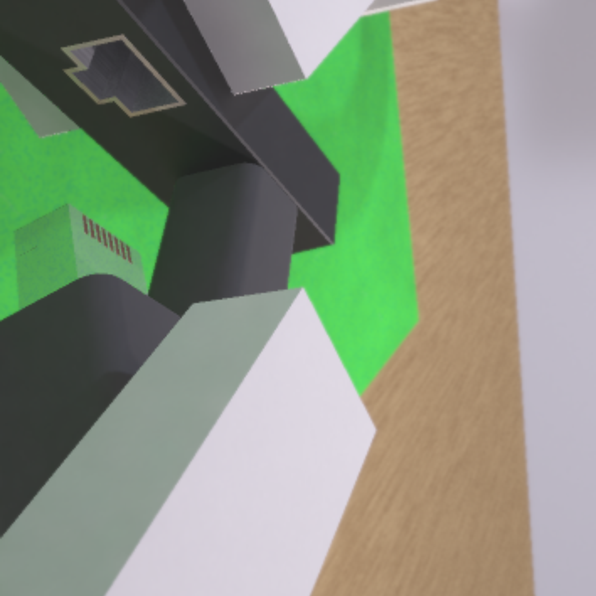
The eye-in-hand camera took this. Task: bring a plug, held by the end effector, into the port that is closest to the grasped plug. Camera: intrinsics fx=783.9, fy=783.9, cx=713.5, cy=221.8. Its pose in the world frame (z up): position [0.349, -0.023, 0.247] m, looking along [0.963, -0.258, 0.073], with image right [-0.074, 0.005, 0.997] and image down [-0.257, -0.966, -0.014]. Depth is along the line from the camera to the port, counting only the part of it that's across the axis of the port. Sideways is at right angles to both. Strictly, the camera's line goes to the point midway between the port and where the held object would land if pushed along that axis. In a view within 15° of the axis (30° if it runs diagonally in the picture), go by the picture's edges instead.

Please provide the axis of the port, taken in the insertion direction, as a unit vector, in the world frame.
[0.78, 0.60, -0.16]
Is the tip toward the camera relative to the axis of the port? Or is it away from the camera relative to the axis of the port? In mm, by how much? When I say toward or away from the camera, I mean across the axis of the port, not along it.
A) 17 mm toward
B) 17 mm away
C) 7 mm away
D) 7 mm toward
C
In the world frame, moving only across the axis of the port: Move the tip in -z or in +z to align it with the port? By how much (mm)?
+z, 3 mm
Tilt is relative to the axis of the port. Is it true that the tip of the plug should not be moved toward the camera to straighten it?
No
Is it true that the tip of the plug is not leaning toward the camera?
Yes
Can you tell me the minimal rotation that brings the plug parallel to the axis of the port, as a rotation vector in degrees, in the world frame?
[12, -15, 3]
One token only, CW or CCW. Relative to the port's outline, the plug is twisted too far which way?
CCW
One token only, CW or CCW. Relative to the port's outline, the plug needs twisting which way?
CW
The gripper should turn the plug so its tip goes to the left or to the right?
So the tip goes to the right.
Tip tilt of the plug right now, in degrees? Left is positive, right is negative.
+13.3°
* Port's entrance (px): (126, 77)
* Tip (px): (80, 241)
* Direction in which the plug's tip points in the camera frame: [-0.53, -0.65, 0.55]
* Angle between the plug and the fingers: 33.1°
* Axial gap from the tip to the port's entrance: 24 mm
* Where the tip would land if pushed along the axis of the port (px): (123, 110)
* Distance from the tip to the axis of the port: 7 mm
